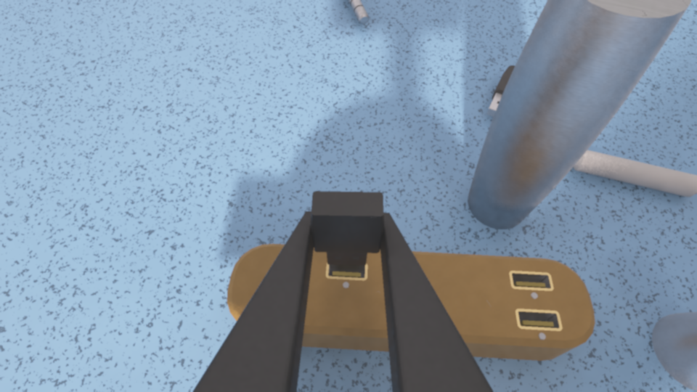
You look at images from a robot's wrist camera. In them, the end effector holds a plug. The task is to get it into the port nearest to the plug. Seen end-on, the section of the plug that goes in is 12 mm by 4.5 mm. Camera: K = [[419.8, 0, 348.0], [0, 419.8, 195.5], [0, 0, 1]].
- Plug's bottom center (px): (346, 258)
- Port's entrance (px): (346, 270)
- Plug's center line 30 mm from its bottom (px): (347, 210)
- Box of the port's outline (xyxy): [328, 262, 365, 278]
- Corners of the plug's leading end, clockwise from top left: (327, 251), (366, 252), (366, 265), (327, 264)
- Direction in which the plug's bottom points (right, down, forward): [-0.01, 0.53, 0.85]
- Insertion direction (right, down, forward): [-0.01, 0.54, 0.84]
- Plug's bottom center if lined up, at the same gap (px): (347, 256)
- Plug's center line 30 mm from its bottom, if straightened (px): (347, 209)
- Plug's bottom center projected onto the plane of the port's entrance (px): (346, 272)

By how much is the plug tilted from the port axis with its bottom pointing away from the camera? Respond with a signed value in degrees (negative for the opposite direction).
+1

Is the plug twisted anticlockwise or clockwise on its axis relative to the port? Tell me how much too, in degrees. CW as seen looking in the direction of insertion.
Anticlockwise, 2°
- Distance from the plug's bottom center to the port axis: 0.9 mm
